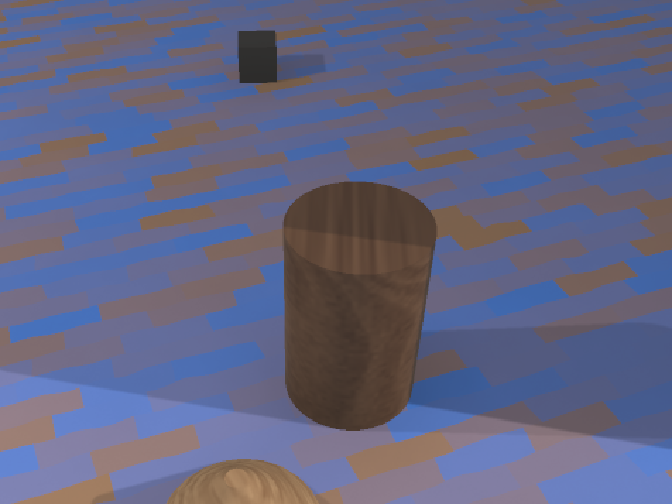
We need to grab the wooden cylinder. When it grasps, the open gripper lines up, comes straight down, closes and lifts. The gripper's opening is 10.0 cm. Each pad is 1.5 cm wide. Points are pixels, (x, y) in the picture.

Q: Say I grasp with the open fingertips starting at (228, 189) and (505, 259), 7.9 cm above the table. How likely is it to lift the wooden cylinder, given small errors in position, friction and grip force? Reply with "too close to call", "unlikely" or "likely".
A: too close to call
